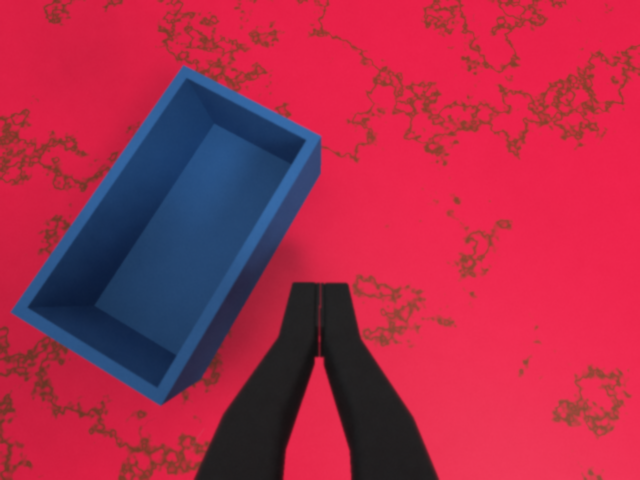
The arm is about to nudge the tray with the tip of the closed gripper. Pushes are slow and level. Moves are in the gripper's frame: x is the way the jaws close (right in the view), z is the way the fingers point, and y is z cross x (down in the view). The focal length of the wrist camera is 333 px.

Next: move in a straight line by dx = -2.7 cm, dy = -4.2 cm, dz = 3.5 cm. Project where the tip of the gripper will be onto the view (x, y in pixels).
[253, 154]

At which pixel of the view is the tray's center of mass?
[196, 232]

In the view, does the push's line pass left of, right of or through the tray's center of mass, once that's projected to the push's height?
Right of it

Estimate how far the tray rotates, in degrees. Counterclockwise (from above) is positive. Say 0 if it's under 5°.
29
